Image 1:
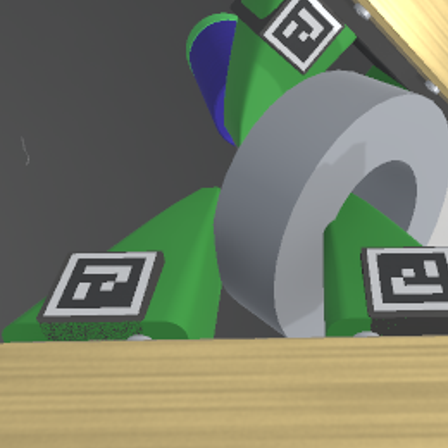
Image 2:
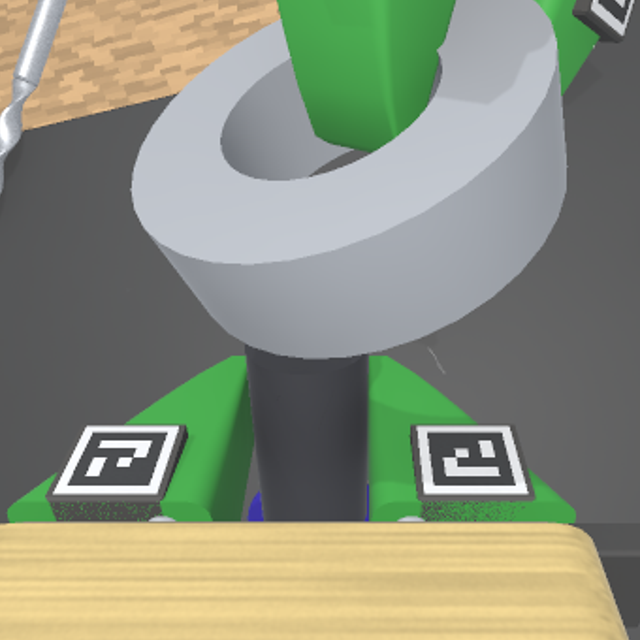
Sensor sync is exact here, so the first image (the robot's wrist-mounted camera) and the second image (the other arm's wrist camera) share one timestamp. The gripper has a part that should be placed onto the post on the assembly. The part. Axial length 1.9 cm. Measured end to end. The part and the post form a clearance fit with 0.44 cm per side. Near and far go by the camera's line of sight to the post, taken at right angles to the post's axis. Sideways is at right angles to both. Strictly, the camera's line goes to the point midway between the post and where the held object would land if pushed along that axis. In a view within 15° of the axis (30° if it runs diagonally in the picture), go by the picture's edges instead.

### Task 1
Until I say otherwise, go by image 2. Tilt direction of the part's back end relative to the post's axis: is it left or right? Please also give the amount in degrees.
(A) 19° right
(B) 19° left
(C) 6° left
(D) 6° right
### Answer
B
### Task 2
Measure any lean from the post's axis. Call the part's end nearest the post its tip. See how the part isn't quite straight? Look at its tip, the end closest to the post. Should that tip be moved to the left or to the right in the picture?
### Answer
Left
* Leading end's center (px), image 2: [367, 205]
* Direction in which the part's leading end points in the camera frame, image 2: [0.32, 0.54, 0.78]
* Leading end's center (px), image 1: [312, 196]
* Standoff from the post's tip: 28.0 mm
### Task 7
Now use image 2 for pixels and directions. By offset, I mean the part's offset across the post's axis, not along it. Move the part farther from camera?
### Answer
Yes
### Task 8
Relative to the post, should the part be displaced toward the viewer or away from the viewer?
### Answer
Away from the viewer
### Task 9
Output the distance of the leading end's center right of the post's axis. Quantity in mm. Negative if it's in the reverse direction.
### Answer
11.1
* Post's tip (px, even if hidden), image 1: [294, 176]
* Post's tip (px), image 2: [307, 342]
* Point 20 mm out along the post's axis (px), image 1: [316, 215]
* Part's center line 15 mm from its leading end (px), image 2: [336, 124]
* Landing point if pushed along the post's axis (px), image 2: [366, 357]
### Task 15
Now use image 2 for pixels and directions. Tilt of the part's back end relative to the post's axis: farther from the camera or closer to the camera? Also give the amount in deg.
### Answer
Closer, 21°
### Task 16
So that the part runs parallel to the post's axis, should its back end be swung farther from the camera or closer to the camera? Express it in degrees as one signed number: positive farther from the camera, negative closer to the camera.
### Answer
21
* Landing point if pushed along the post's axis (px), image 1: [280, 141]
